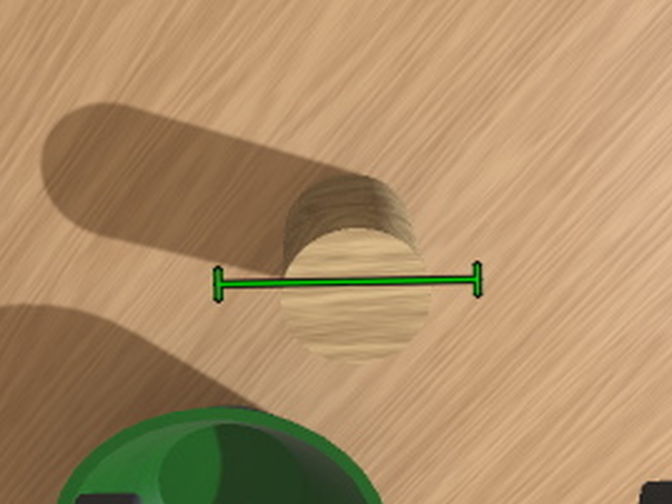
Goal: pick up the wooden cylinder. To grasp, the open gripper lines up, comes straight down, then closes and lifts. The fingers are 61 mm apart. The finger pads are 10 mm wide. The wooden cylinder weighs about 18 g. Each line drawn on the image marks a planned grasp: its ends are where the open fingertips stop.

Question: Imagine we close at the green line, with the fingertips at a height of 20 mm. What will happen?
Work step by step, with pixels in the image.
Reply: Open fingertips: (218, 284) and (477, 279)
Way in: clear.
The fingers overlap it by 16 mm from their tips.
Width at the pads: 32 mm
Once gripped, the pads press on it head-on.
Weight: about 18 g
Center of mass: (352, 263), 4 mm horizontally from the middle of where it's gripped
The pads can hold that.
Answer: It's held firmly, and lifts cleanly.
